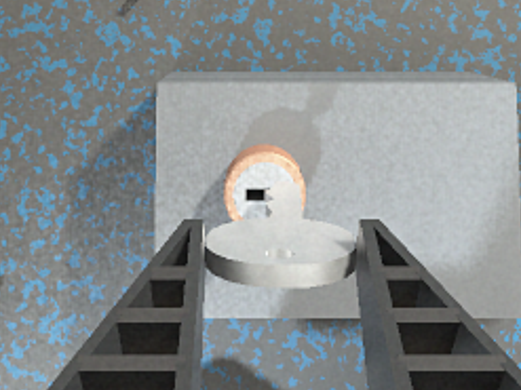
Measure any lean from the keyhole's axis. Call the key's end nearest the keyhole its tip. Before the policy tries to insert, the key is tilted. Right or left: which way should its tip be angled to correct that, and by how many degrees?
Left, 3 degrees
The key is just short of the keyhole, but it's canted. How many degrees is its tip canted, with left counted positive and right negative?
-3°
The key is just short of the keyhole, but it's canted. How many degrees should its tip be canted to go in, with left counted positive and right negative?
+3°
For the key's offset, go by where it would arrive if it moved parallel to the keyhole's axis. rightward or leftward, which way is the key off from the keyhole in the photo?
rightward
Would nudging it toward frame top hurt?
Yes
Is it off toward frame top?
Yes
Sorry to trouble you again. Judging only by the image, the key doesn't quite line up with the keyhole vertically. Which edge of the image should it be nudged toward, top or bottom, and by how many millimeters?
Bottom, 3 mm
